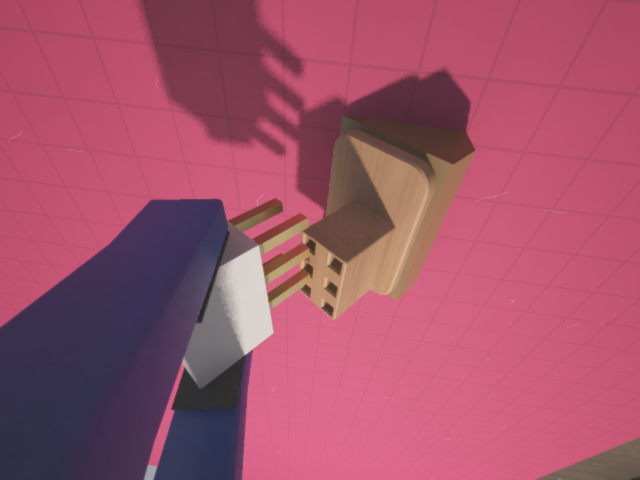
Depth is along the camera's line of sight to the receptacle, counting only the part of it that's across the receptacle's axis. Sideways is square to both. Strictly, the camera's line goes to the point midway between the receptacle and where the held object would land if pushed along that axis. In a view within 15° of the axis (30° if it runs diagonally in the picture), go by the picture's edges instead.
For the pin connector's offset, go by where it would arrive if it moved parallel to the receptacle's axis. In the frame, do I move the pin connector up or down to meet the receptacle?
down

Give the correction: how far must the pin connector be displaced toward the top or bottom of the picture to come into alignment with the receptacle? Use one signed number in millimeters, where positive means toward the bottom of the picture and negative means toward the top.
+15.4 mm

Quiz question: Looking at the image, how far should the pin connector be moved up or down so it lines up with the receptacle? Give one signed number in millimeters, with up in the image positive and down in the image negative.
-15.4 mm

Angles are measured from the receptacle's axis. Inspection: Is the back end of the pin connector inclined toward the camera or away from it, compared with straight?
The back end is inclined 2° away from the camera.

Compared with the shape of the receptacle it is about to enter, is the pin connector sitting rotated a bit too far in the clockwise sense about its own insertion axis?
No

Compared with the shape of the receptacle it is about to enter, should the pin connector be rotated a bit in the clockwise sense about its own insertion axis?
Yes
